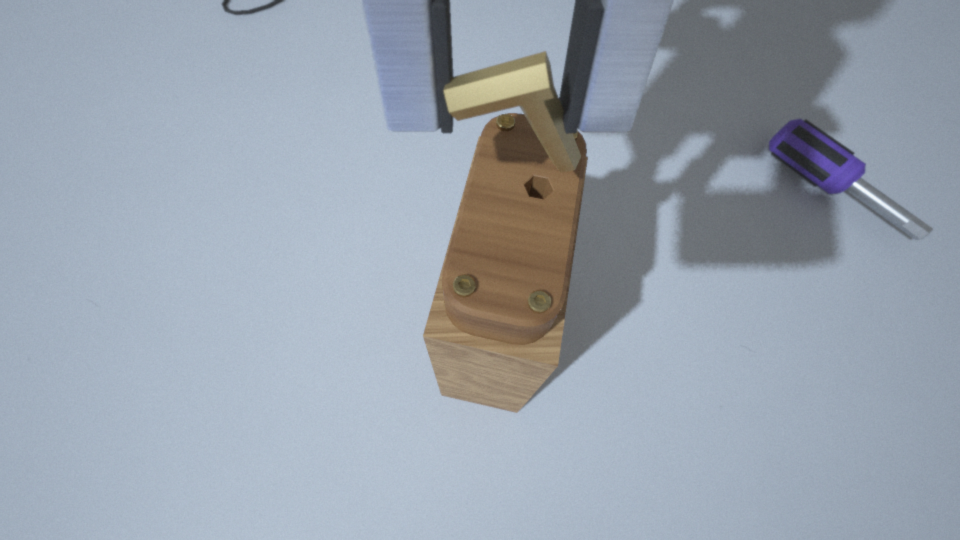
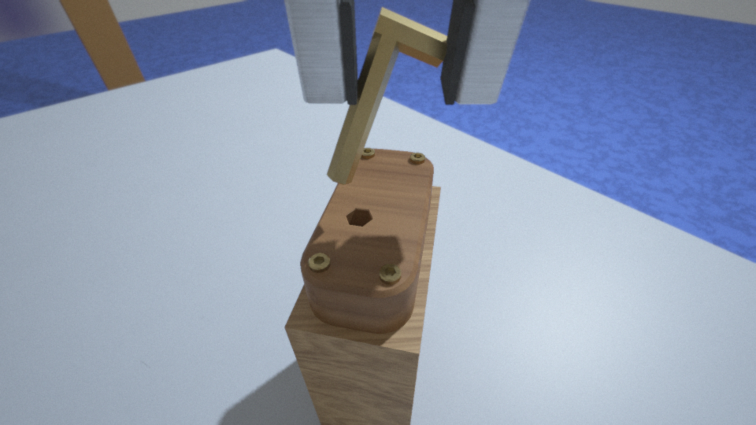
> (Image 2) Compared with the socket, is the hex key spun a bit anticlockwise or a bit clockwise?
anticlockwise
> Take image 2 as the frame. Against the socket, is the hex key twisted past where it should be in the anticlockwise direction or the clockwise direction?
anticlockwise
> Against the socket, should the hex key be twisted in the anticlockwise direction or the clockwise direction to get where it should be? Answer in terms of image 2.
clockwise
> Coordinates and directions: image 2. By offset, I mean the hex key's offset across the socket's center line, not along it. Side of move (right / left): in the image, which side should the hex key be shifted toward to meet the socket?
Right
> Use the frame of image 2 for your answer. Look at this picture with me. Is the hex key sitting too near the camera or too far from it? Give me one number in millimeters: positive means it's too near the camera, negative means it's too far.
-1.3 mm
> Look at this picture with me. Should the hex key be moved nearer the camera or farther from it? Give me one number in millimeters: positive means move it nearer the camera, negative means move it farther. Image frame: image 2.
+1.3 mm
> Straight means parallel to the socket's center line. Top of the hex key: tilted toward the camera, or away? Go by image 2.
Away
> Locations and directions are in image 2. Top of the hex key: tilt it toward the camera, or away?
Toward
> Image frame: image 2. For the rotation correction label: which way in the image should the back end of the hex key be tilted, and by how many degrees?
Left, 24°
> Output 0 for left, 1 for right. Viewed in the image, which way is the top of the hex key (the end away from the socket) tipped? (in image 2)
1
